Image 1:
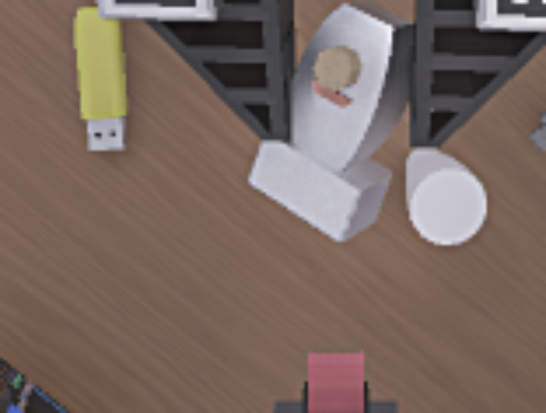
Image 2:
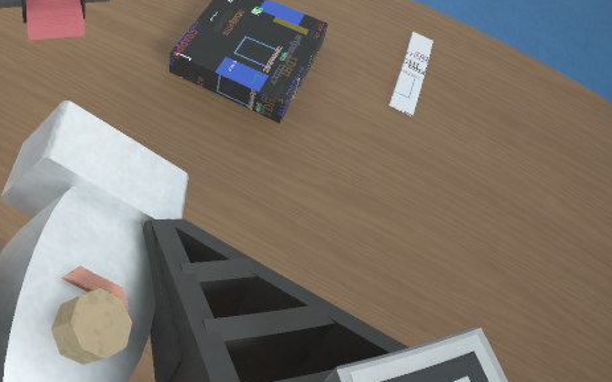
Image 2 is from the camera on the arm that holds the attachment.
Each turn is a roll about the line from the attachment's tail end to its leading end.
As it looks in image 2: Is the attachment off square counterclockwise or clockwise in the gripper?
clockwise
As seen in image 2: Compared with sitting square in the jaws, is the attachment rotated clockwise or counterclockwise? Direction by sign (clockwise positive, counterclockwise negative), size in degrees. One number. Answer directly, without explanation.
26
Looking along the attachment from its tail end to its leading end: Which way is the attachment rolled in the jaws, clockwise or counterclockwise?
clockwise
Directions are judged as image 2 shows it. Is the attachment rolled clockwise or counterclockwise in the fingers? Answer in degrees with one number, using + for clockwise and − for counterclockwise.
26
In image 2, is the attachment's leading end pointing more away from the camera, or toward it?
away
